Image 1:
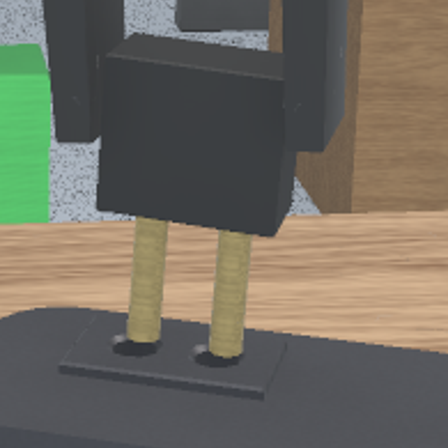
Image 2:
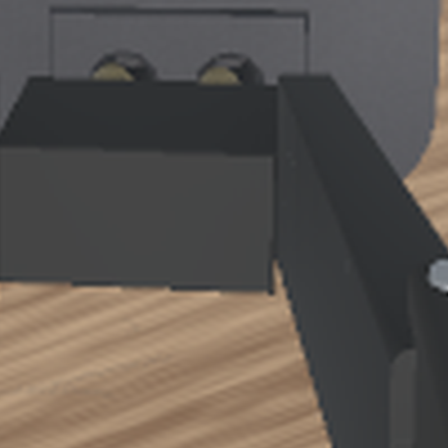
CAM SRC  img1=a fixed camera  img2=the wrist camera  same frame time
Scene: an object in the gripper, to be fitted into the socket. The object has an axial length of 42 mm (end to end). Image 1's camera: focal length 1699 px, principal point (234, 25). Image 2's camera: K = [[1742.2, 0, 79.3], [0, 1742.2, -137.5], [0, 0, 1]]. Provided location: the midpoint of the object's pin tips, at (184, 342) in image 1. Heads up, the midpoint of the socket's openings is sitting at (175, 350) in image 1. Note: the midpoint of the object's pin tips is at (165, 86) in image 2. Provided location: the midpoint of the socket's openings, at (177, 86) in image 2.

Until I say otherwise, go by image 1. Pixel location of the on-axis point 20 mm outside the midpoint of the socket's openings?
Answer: (179, 217)

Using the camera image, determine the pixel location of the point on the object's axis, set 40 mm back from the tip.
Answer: (206, 72)

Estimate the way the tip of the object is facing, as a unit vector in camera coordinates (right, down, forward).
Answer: [-0.08, 0.97, 0.25]

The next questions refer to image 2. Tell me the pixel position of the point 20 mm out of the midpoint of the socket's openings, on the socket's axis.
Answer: (174, 140)

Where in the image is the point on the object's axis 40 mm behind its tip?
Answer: (135, 210)

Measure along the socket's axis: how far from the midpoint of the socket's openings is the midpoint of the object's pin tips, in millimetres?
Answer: 1.5 mm

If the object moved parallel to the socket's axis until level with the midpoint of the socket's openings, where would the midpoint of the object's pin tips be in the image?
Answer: (165, 83)

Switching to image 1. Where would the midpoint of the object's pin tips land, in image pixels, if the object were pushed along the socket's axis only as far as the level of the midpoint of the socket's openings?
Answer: (183, 352)

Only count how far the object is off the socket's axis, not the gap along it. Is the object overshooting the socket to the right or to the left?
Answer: right

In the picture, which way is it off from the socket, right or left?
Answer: right

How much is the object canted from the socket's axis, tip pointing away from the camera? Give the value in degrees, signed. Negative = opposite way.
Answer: 0.5

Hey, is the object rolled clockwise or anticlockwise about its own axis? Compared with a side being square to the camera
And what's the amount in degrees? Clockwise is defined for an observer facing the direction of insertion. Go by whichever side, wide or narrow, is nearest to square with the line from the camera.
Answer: Clockwise, 12.0°

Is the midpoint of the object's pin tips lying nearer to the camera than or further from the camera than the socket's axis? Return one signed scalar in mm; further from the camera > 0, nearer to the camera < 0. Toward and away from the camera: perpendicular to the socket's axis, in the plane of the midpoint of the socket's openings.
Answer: -0.7

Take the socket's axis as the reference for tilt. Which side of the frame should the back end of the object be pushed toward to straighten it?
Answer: Left

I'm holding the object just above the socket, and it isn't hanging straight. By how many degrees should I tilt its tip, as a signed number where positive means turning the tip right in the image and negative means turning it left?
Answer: 2.6°

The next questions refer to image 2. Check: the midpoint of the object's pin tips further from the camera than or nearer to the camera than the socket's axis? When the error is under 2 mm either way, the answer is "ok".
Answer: ok
